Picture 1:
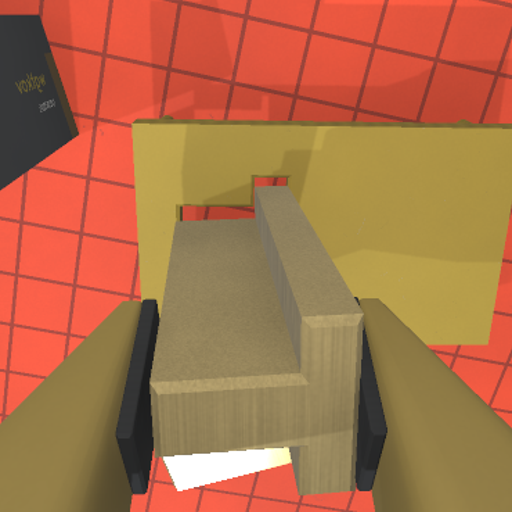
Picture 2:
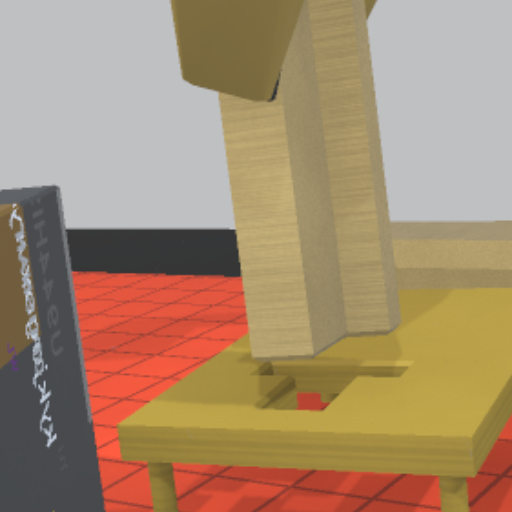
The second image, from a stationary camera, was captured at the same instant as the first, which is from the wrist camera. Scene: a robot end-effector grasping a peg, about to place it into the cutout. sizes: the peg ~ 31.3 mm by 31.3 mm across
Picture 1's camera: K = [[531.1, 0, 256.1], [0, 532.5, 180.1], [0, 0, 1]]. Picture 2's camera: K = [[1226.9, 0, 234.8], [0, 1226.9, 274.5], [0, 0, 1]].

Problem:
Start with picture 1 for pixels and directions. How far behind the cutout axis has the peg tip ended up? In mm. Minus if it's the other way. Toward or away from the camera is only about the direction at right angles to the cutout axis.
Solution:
0

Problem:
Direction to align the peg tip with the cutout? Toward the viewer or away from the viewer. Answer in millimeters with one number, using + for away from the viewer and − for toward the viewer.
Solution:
0

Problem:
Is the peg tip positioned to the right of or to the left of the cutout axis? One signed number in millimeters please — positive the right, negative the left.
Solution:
0

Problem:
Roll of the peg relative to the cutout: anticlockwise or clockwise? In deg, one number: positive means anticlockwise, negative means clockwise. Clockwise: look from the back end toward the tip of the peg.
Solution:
1

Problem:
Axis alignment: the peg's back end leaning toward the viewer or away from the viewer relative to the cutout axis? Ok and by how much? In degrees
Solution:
3 degrees toward

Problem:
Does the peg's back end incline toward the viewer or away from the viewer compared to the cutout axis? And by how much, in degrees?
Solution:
3 degrees toward

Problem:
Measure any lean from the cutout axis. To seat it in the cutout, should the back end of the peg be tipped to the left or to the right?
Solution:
left

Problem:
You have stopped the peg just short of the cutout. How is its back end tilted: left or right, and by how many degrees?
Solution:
Right, 4°

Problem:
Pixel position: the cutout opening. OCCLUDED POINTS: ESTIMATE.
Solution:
(233, 229)

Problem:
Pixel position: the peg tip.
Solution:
(232, 239)

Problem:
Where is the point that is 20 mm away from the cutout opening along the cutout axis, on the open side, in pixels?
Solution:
(231, 258)

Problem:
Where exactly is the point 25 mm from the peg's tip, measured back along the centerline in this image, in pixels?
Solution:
(237, 276)

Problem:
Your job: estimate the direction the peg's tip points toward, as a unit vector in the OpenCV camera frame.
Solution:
[-0.10, -0.25, 0.96]

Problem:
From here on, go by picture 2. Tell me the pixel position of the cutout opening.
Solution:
(314, 383)

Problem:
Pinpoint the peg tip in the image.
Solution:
(309, 346)

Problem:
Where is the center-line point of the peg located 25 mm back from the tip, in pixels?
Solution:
(294, 226)

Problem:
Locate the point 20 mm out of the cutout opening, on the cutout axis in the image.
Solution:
(305, 290)

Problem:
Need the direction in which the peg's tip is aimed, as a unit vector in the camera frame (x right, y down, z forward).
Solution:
[0.13, 0.99, 0.10]

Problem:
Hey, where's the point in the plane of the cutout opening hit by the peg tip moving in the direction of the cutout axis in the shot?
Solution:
(313, 383)

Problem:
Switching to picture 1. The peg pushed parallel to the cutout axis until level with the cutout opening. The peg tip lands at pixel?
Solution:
(233, 228)
